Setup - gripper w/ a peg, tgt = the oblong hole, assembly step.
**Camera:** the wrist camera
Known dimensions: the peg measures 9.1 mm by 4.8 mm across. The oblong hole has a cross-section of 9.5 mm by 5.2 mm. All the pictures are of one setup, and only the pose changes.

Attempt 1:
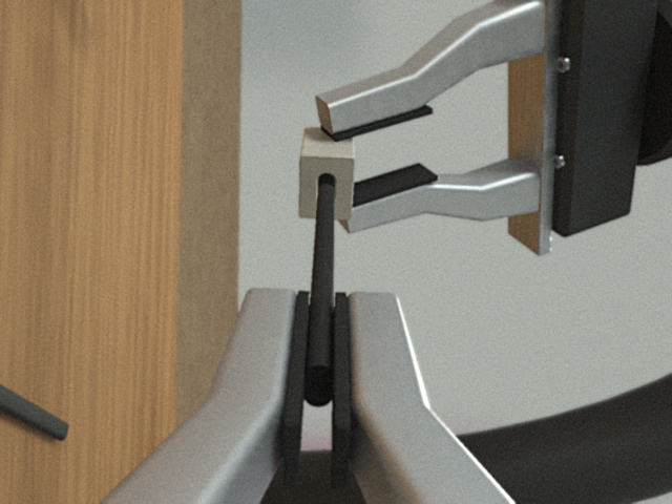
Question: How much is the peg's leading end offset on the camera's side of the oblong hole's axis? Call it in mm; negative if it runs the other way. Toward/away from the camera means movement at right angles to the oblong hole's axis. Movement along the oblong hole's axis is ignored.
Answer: 0

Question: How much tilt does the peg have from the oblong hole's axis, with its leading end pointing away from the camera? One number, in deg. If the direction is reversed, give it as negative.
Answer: 0

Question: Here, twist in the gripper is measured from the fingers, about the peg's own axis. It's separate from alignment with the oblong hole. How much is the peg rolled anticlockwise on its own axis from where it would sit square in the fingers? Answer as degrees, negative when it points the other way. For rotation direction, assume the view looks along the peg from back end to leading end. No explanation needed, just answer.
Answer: 0

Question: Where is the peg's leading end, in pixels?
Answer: (325, 198)

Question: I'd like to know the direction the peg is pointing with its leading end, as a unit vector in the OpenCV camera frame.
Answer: [0.01, -0.46, 0.89]

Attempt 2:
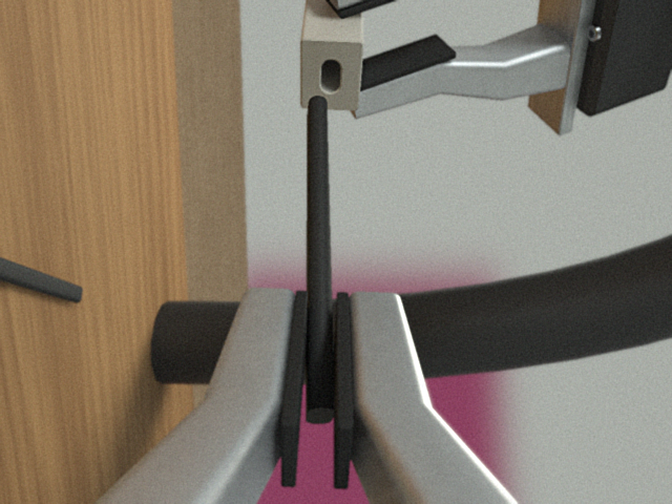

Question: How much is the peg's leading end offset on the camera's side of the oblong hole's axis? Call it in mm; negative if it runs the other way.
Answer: -2

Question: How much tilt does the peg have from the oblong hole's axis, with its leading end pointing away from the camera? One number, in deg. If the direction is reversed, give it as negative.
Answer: -11

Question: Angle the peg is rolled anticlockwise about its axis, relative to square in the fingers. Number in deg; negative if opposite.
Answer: -5

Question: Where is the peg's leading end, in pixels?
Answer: (316, 109)

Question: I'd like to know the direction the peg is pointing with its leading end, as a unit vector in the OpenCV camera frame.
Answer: [-0.02, -0.82, 0.57]

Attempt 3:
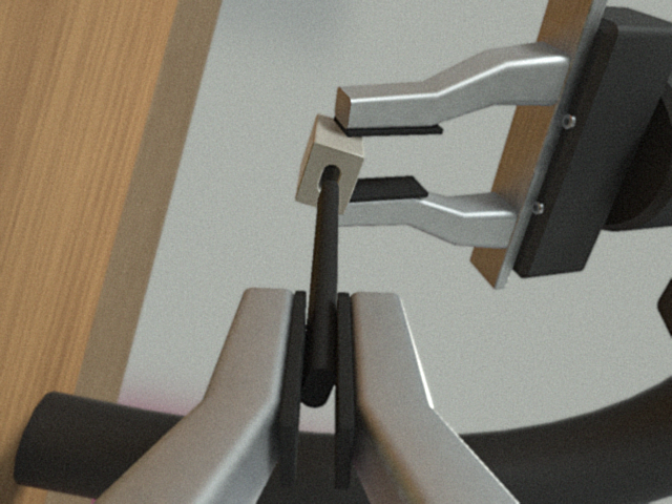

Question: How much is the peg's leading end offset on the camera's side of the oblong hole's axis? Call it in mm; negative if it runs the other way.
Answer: 0

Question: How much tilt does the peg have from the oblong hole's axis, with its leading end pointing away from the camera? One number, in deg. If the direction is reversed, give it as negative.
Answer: 0

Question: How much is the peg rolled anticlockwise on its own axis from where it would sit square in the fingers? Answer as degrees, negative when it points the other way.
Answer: -16

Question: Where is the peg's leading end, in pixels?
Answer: (328, 194)

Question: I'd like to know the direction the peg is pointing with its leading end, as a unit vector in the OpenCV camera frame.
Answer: [0.02, -0.48, 0.88]

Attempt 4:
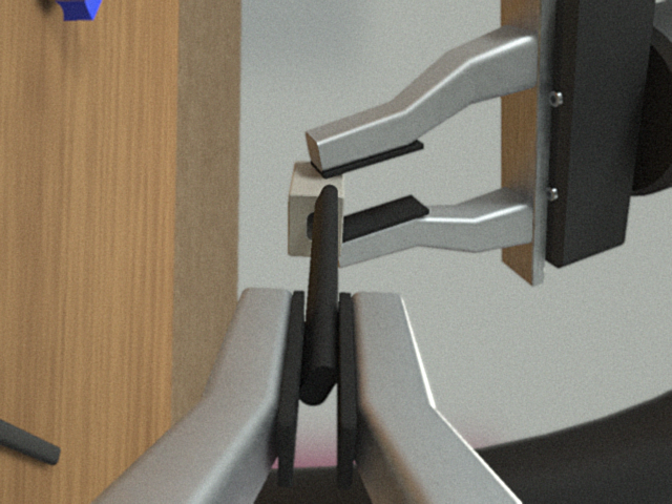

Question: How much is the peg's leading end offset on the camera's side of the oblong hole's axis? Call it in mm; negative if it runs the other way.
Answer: 9

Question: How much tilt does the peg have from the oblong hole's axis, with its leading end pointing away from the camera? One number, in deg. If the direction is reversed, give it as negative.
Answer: 0

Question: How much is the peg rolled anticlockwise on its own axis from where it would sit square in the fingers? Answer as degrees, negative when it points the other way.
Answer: -24

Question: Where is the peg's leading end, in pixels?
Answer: (326, 198)

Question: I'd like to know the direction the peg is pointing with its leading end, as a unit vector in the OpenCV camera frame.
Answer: [0.02, -0.46, 0.89]

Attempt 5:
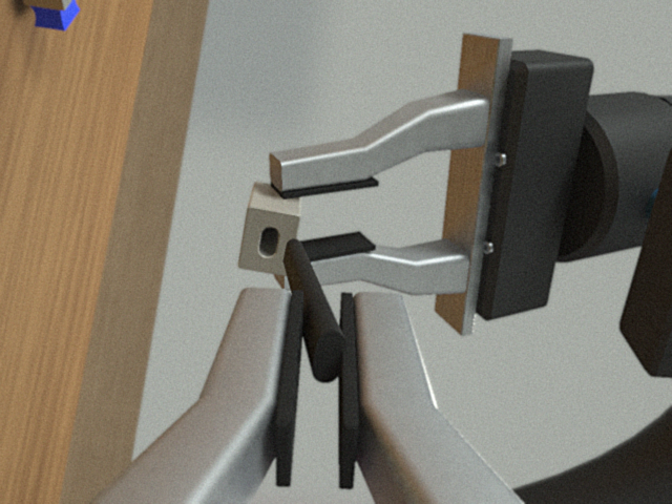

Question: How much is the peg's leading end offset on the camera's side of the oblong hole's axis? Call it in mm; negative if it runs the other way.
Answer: -1

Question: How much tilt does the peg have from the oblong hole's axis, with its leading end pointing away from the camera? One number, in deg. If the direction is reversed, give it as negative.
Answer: 10

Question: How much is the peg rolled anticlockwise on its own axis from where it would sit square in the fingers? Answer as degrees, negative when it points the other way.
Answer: -9

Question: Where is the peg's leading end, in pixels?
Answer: (292, 253)

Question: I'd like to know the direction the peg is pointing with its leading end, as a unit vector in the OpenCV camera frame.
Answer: [-0.13, -0.19, 0.97]

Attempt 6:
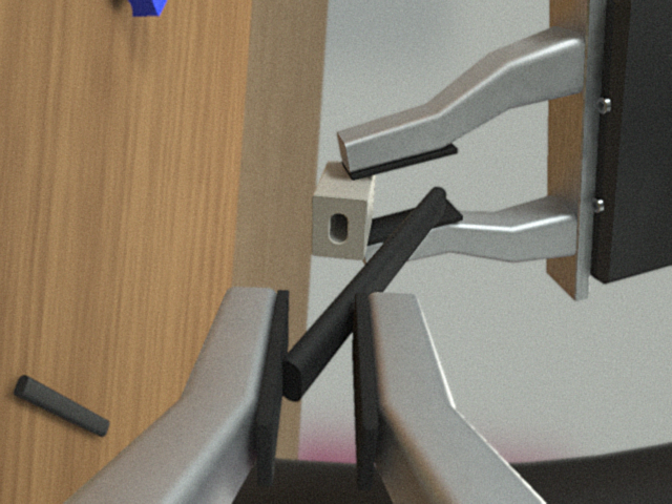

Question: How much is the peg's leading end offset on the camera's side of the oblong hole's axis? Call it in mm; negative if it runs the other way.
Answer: 14

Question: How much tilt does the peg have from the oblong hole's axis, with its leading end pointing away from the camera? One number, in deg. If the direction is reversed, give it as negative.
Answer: -3

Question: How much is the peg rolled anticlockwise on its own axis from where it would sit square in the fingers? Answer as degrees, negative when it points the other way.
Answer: 1

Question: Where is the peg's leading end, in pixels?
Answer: (437, 201)

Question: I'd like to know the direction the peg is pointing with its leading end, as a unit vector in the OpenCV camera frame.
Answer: [0.47, -0.44, 0.76]

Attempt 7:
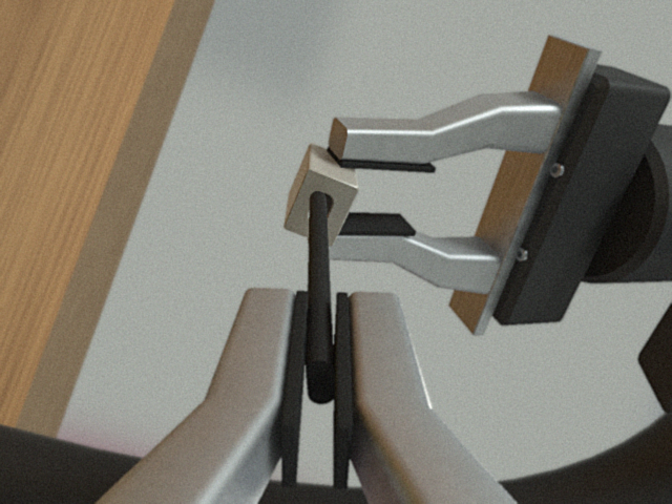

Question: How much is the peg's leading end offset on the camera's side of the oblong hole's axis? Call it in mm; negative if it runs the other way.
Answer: 2

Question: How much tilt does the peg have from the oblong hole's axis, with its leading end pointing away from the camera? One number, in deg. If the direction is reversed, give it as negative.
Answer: -1

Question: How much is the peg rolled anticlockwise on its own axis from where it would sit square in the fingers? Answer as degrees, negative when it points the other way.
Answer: 6

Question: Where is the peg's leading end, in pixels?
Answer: (318, 205)

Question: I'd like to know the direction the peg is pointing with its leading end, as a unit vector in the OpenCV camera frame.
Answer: [-0.02, -0.43, 0.90]

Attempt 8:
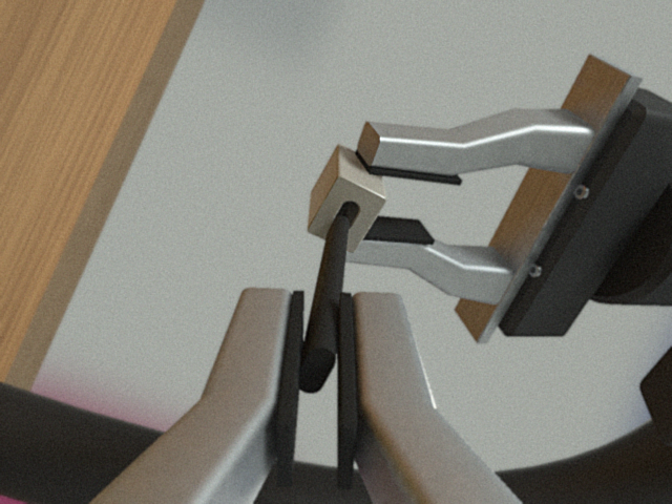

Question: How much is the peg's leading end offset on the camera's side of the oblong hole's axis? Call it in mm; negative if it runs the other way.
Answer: -4

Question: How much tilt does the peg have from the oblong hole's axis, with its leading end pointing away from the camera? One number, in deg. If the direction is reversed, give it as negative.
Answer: 9

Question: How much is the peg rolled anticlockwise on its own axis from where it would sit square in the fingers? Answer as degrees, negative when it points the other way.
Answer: -23

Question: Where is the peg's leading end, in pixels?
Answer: (337, 230)

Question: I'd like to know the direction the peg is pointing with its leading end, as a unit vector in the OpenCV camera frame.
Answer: [0.06, -0.31, 0.95]
